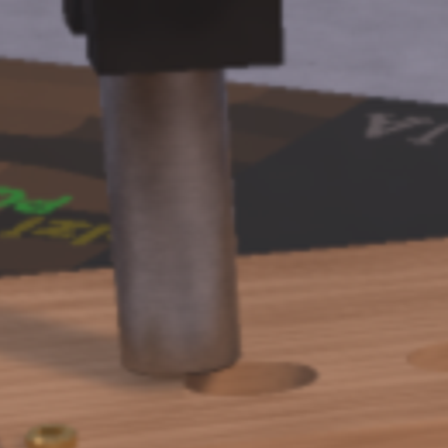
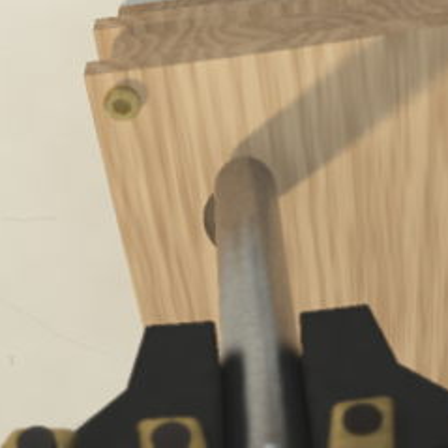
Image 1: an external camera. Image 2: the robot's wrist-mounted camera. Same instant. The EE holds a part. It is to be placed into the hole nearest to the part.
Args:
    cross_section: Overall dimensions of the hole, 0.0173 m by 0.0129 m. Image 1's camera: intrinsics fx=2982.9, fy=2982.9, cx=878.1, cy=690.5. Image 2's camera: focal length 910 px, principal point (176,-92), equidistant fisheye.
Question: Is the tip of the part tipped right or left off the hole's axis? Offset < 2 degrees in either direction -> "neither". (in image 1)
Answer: neither
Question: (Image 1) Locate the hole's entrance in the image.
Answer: (251,378)
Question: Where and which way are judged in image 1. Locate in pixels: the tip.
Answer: (182,364)
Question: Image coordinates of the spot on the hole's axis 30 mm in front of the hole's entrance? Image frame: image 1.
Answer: (238,148)
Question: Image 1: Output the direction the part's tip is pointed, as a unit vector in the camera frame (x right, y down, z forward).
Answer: [-0.04, 0.90, 0.43]
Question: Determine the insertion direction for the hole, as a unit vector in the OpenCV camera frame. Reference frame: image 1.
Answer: [-0.04, 0.90, 0.43]
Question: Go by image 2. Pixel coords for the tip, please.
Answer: (245,190)
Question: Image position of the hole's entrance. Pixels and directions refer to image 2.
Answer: (239,220)
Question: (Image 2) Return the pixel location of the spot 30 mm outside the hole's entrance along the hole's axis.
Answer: (248,339)
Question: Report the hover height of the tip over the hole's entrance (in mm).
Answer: 2.2
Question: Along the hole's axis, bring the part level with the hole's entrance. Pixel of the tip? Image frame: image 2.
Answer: (244,182)
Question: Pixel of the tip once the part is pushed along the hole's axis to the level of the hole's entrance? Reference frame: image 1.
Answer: (183,380)
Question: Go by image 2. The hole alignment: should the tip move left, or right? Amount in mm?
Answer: 1.5 mm left
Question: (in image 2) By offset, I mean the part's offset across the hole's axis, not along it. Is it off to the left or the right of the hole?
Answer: right
